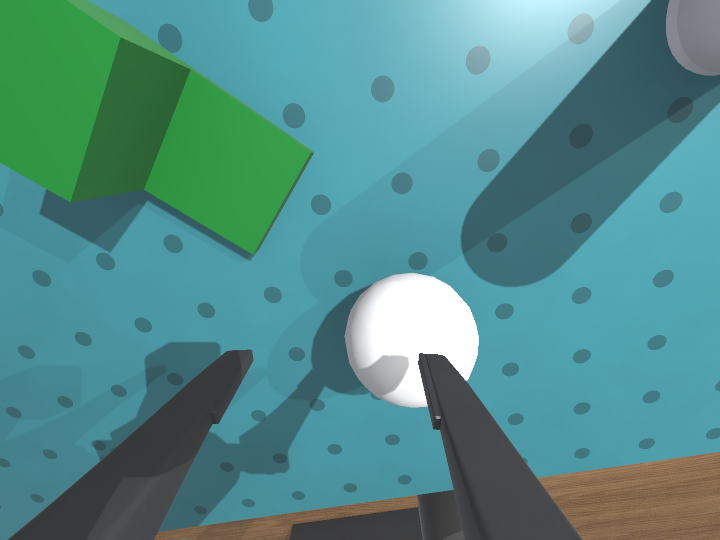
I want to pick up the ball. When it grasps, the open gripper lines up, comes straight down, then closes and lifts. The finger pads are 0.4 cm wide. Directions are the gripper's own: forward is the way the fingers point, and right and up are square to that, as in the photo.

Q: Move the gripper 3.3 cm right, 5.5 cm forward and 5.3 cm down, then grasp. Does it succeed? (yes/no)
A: no

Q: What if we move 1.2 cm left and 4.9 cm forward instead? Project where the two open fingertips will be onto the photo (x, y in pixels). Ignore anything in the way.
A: (264, 290) and (377, 292)

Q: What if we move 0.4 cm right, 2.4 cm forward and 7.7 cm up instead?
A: (262, 98) and (438, 99)
